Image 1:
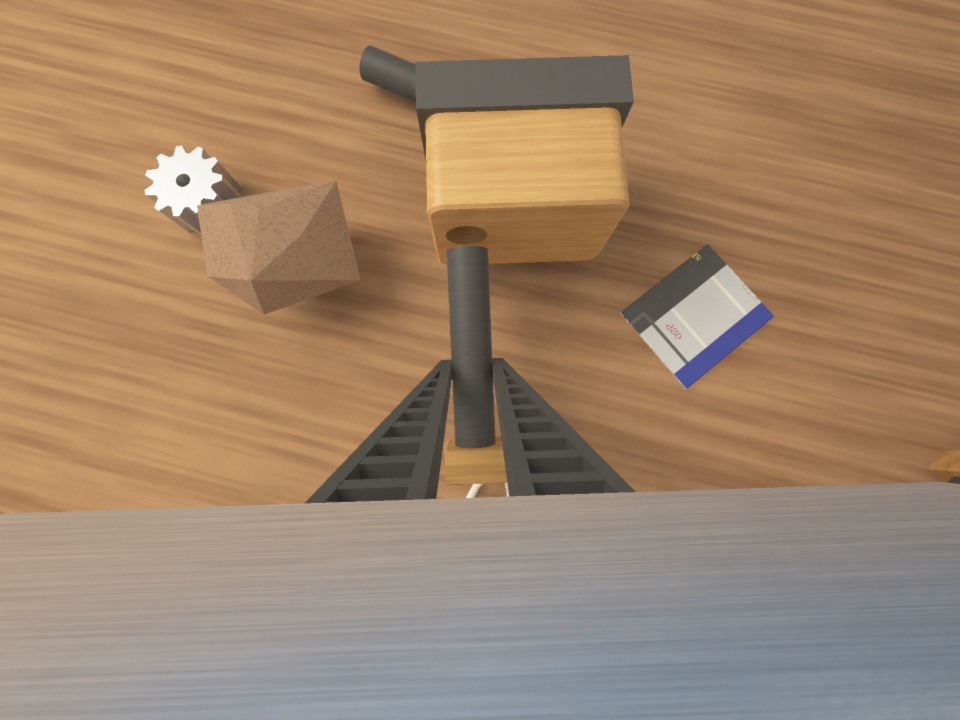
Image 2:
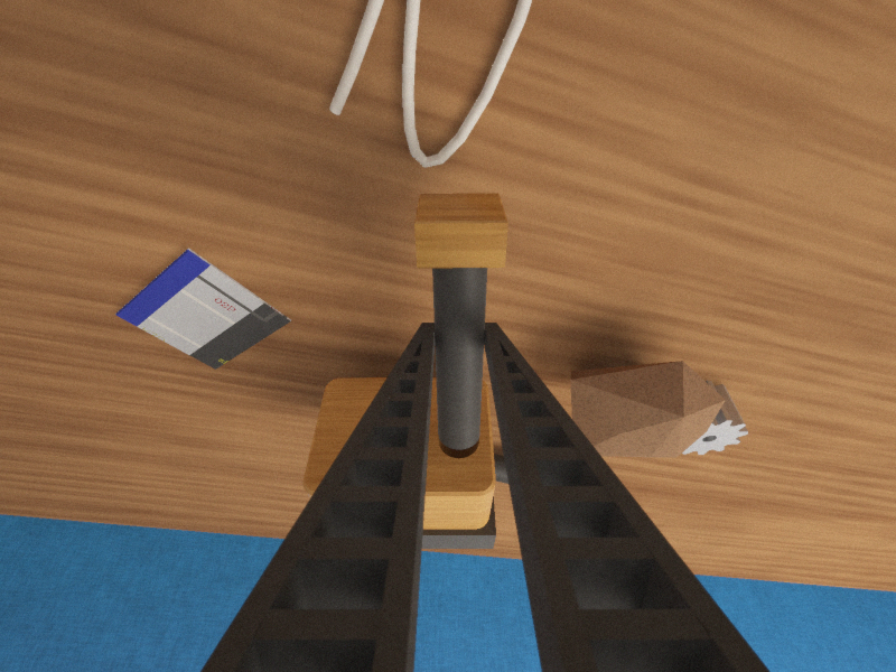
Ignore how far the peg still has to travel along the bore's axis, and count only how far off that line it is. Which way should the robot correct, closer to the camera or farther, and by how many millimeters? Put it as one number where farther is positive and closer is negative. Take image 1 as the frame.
+1.0 mm
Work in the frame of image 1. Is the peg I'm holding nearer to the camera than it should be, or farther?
It's nearer than it should be.
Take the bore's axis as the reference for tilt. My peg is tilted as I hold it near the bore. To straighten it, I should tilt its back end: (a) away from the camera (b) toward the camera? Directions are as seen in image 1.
b
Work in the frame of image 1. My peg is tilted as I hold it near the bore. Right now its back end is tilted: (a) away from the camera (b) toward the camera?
a
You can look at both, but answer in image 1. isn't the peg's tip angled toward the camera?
yes
